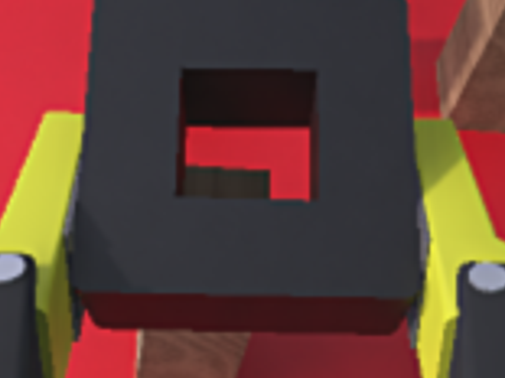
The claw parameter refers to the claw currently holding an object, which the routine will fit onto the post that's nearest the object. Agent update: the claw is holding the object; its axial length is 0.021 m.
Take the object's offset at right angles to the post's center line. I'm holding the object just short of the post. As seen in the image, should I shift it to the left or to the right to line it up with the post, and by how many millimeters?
To the left, 3.9 mm
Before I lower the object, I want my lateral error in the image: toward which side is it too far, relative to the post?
The right.
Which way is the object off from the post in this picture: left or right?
right
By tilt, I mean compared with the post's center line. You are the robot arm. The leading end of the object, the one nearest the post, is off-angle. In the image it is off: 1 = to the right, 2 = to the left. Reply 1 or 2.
1
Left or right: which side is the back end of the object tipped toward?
Left
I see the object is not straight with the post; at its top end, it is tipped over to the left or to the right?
It is tipped to the left.
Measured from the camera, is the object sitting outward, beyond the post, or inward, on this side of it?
Outward
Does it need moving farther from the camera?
No.
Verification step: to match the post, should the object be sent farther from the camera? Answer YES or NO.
NO
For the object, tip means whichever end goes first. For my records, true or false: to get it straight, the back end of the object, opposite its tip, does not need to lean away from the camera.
False
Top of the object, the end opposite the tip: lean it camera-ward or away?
Away
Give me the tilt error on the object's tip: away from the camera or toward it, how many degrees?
Away from the camera, 10°
